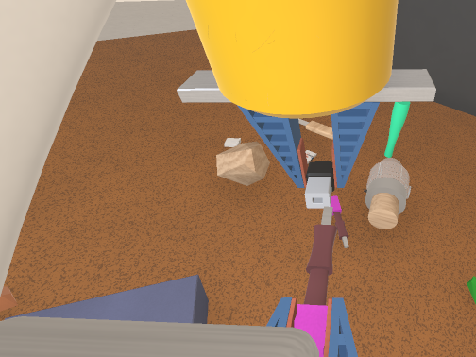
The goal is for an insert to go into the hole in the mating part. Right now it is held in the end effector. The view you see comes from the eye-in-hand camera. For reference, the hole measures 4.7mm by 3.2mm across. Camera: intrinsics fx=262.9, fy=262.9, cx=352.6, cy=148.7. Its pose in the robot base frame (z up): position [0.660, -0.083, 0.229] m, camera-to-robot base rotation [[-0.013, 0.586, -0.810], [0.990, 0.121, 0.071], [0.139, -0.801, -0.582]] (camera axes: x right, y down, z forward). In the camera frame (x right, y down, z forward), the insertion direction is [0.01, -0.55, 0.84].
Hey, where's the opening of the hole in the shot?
(317, 200)
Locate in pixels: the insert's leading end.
(328, 208)
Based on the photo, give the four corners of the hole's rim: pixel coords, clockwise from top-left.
(312, 198), (322, 198), (322, 203), (313, 203)
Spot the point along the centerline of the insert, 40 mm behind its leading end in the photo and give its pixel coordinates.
(315, 300)
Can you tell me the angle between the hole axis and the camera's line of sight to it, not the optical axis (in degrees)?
45°
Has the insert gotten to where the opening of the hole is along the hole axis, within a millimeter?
no
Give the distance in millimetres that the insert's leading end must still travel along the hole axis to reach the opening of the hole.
5.3 mm
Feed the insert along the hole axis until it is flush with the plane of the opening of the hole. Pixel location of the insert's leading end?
(329, 200)
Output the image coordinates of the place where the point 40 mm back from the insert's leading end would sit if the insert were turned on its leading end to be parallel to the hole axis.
(318, 296)
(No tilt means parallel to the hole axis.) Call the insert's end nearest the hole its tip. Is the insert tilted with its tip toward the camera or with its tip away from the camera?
It's tilted 5° with its tip toward the camera.
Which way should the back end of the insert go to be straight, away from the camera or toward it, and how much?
Toward the camera, 5 degrees.
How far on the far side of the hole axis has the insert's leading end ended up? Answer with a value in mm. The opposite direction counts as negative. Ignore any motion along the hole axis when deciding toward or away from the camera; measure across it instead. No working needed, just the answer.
-1.4
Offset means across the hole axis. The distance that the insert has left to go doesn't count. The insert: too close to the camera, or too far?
Too close
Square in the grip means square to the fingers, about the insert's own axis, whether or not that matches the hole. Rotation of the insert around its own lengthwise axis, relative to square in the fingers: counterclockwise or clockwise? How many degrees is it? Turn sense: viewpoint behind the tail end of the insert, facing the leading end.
Hard to tell from this view: somewhere between 24° clockwise and 14° counterclockwise. A closer look or another angle would help.
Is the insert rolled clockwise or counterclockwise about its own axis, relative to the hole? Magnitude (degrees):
Hard to tell from this view: probably between 18° clockwise and 19° counterclockwise. A closer look or another angle would help.
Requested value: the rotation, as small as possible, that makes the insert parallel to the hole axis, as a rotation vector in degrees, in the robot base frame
[0, -5, 1]
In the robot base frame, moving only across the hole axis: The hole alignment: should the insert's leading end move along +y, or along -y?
-y
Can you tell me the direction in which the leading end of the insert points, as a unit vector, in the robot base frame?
[-1.00, 0.02, 0.03]
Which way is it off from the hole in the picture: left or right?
Right
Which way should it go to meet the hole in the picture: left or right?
Left
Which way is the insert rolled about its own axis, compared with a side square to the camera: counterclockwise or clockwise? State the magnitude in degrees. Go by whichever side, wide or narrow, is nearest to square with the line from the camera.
Unclear from this view: probably between 27° clockwise and 11° counterclockwise. I'd look again from closer, or from another side.
